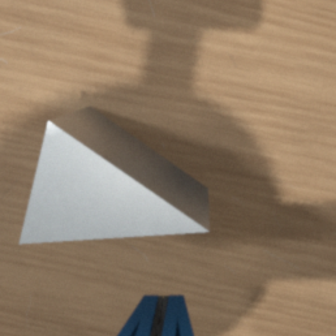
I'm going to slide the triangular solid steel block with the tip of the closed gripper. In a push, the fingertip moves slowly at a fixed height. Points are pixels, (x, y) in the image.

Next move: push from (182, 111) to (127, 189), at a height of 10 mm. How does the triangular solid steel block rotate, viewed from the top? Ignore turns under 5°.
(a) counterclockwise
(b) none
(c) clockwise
c
